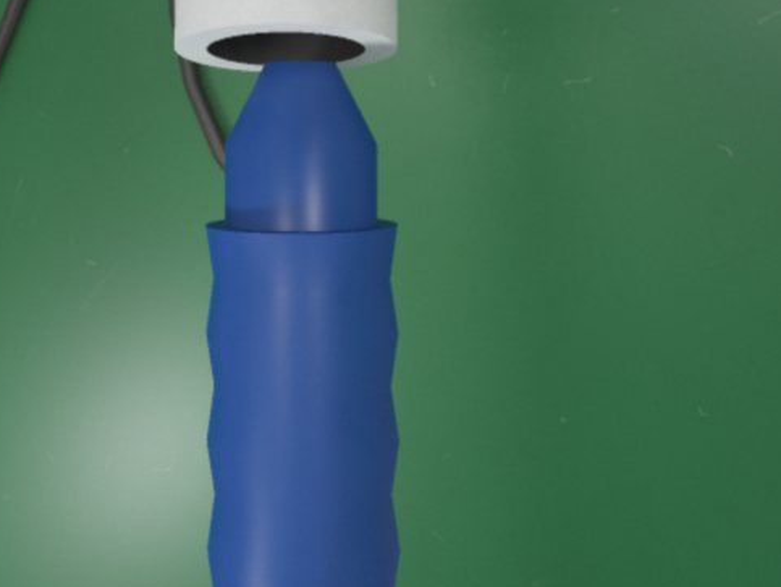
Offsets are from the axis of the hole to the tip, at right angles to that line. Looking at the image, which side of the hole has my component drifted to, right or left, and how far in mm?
Right, 2 mm
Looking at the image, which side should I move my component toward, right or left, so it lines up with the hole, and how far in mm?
Left, 2 mm
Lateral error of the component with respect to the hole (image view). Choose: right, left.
Right
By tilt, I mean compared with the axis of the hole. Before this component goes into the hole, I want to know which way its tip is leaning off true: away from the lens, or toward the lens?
Toward the lens
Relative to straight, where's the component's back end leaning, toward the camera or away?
It's leaning away from the camera.
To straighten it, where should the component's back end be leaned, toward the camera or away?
It should be leaned toward the camera.
